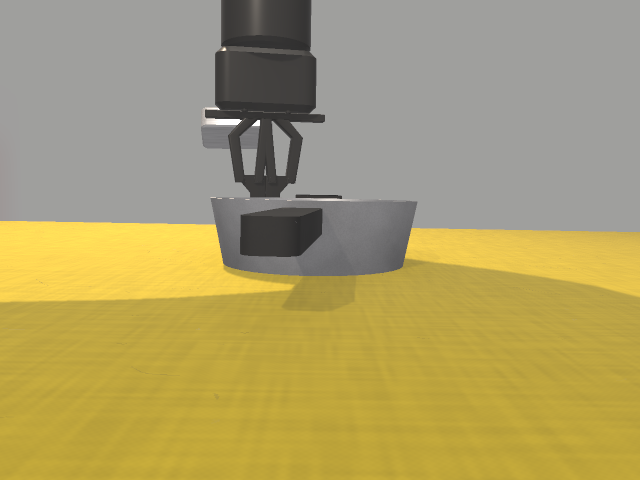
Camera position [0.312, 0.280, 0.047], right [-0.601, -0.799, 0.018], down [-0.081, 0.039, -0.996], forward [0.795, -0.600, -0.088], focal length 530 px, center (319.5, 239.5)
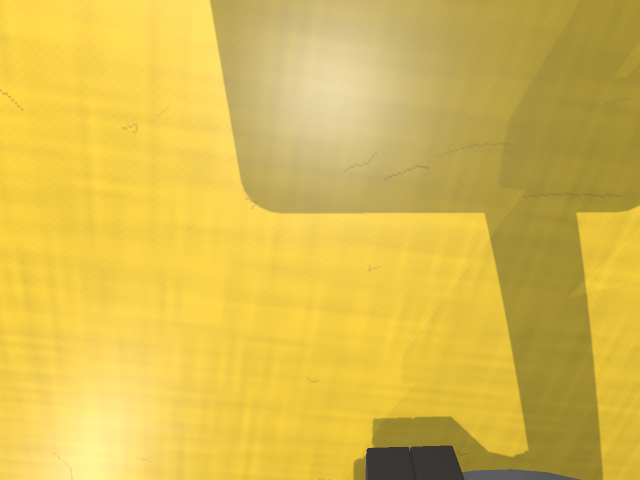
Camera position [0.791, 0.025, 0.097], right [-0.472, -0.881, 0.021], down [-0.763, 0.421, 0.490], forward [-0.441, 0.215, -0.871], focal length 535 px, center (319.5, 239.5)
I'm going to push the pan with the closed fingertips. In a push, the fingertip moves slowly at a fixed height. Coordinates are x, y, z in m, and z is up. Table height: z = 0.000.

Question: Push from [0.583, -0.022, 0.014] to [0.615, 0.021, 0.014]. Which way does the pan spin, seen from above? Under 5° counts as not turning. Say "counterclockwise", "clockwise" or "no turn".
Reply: counterclockwise
